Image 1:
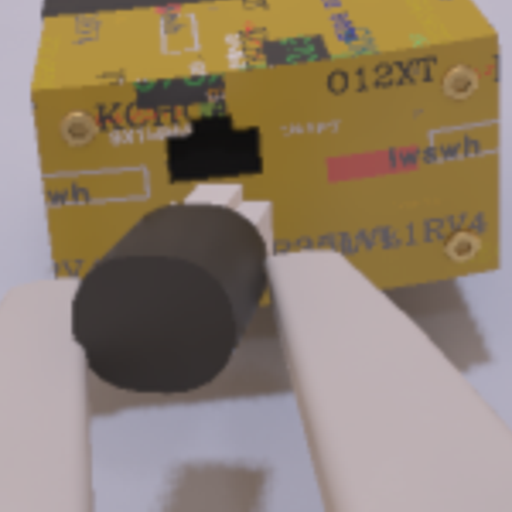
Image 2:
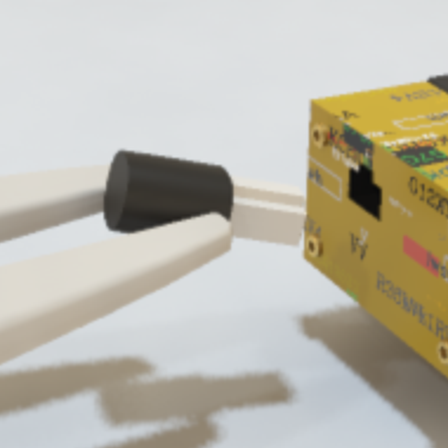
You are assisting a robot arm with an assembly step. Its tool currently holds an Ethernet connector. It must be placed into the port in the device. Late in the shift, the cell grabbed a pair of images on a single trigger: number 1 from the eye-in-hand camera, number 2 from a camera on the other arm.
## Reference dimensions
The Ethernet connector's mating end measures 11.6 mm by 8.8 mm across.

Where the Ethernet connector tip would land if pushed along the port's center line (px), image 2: (364, 204)
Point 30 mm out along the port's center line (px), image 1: (230, 274)
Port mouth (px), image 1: (214, 155)
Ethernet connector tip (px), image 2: (294, 218)
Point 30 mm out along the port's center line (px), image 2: (225, 221)
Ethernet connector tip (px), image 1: (222, 227)

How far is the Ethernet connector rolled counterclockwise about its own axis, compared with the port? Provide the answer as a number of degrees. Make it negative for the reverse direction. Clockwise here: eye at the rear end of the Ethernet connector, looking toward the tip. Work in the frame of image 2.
-0.6

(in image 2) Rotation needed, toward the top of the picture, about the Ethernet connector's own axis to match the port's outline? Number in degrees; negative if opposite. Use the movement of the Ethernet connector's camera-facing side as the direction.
0.6
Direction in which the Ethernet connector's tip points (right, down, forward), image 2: [0.91, 0.15, 0.38]
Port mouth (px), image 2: (364, 193)

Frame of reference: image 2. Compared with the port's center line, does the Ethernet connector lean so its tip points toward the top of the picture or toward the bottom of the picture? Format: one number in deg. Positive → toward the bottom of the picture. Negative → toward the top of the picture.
18.9

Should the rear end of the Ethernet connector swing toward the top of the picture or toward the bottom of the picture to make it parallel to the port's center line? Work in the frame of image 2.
Down
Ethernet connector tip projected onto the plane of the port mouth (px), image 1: (215, 170)
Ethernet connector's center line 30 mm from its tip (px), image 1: (164, 309)

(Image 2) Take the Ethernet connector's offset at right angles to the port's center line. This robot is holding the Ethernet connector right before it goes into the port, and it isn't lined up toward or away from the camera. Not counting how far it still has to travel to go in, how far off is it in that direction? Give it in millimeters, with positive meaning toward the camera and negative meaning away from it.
-1 mm

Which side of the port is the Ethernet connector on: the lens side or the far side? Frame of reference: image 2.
the far side

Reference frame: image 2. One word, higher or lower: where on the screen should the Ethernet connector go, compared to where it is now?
higher

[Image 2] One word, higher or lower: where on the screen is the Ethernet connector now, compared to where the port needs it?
lower

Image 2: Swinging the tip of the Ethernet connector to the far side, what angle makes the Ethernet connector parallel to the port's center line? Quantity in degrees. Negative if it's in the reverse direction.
5.0

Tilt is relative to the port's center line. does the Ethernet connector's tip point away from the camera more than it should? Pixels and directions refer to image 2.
no
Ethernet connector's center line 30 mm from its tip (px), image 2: (141, 194)

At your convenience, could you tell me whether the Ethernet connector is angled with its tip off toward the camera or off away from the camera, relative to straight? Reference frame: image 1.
Away
